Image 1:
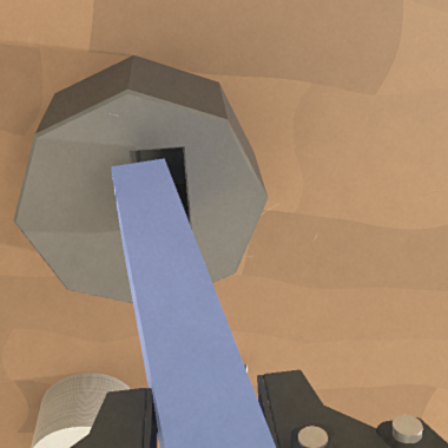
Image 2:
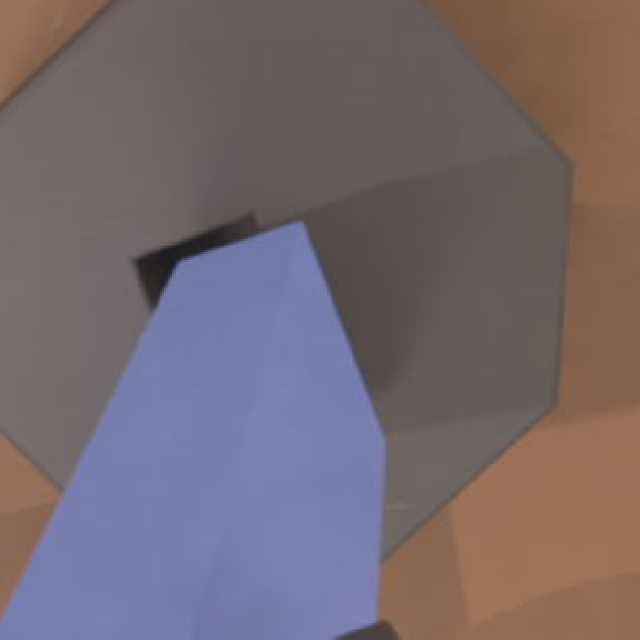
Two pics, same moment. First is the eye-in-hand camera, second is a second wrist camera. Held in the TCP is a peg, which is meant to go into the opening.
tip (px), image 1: [143, 205]
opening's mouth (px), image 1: [161, 191]
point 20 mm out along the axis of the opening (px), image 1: [161, 225]
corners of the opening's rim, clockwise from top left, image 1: [130, 151], [183, 147], [190, 228], [141, 233]
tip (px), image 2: [282, 353]
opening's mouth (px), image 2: [236, 346]
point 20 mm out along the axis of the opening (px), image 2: [243, 397]
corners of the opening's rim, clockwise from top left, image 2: [133, 260], [254, 215], [336, 429], [218, 474]
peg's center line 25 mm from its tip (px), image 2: [262, 437]
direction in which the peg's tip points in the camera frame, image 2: [0.09, -0.22, 0.97]
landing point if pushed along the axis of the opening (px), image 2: [278, 333]
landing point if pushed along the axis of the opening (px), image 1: [144, 192]

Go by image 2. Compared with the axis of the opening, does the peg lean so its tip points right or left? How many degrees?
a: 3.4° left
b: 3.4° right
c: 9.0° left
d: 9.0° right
d

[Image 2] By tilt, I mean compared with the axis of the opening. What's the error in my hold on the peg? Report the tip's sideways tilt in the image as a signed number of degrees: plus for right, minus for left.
9.0°

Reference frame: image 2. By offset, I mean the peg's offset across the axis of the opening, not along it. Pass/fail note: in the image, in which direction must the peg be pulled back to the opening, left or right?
Left

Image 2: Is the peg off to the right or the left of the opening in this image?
The right

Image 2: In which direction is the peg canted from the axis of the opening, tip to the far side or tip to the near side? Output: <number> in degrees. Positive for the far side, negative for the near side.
-2.2

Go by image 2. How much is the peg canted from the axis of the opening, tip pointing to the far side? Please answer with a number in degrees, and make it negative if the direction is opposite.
-2.2

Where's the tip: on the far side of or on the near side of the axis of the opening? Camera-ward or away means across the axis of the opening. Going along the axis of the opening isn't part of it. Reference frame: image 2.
near side

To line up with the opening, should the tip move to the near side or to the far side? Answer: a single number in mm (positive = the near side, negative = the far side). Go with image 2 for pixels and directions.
-1
